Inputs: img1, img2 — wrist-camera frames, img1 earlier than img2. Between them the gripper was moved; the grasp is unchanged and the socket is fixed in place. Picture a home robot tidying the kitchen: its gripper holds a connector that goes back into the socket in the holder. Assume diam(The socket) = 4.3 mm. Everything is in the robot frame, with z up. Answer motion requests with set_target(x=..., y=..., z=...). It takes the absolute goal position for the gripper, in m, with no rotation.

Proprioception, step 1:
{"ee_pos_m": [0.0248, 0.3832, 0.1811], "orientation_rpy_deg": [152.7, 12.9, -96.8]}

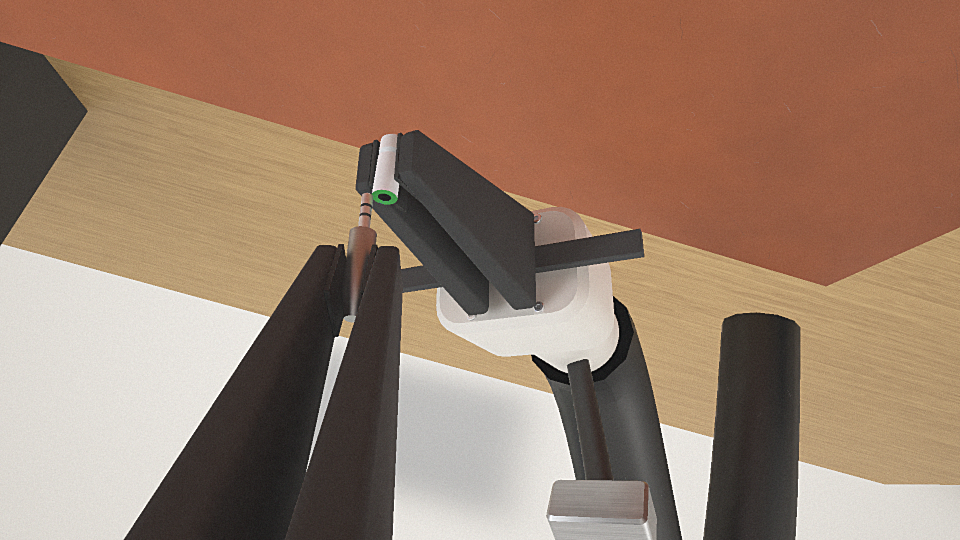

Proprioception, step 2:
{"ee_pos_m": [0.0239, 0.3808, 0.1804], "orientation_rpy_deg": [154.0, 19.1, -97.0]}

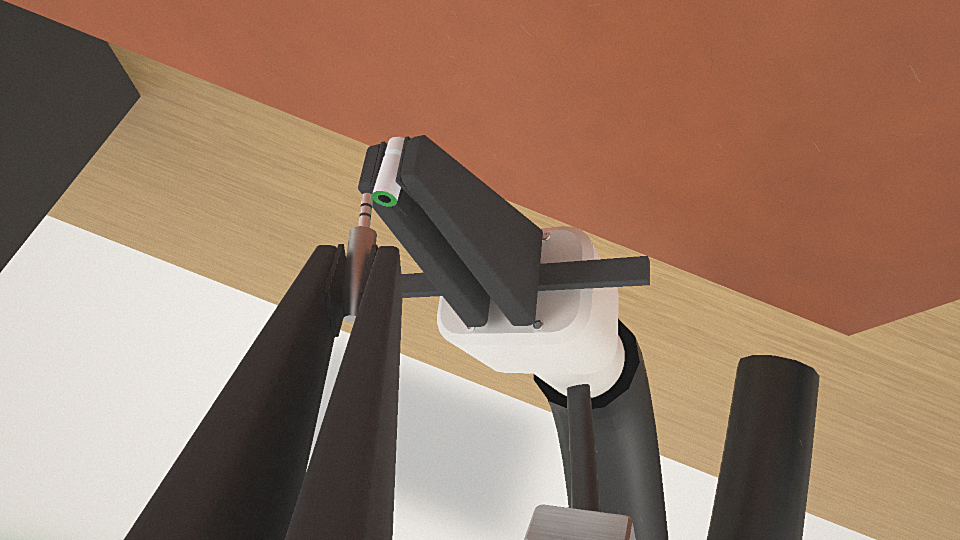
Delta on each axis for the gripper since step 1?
[-0.0009, -0.0024, -0.0007]
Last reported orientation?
[154.0, 19.1, -97.0]
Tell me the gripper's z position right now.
0.1804
